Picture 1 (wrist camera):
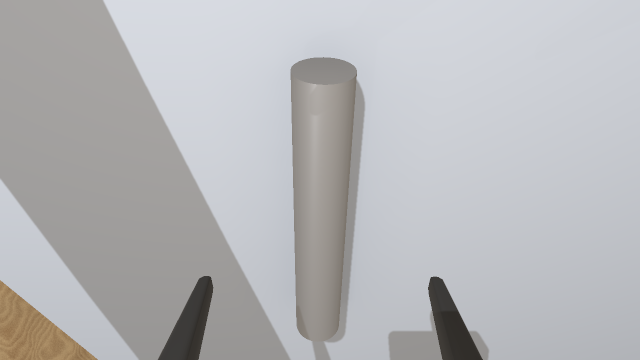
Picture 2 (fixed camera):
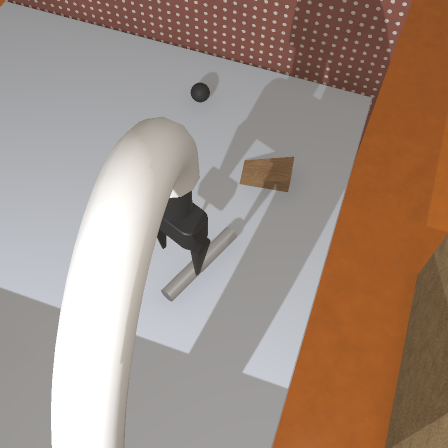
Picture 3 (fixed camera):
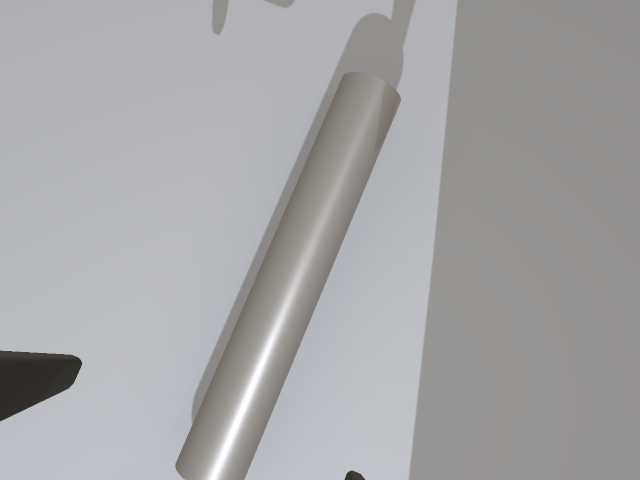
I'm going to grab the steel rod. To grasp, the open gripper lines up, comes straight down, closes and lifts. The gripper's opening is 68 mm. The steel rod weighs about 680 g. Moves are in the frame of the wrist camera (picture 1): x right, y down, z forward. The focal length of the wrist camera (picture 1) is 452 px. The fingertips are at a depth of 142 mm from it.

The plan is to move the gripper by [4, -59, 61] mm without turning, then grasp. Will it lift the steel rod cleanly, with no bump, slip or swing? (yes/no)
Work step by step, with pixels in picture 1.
Open fingertips: [252, 120] and [404, 120]
Their height above the table: 3 mm
Way in: clear.
The fingers overlap it by 23 mm from their tips.
Width at the pads: 26 mm
Once gripped, the pads press on it head-on.
Weight: about 680 g
Center of mass: [320, 224], 53 mm horizontally from the middle of where it's gripped
That's more twist than the pads can resist.
Answer: no

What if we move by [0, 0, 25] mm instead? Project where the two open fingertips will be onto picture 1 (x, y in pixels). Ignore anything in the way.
[228, 267] and [412, 267]

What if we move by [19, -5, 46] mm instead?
[284, 245] and [449, 245]

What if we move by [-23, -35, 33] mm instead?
[173, 173] and [349, 174]

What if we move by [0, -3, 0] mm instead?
[212, 274] and [429, 274]

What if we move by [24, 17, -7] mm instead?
[287, 343] and [515, 344]

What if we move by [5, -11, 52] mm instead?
[253, 229] and [411, 230]

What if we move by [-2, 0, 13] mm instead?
[215, 272] and [414, 273]
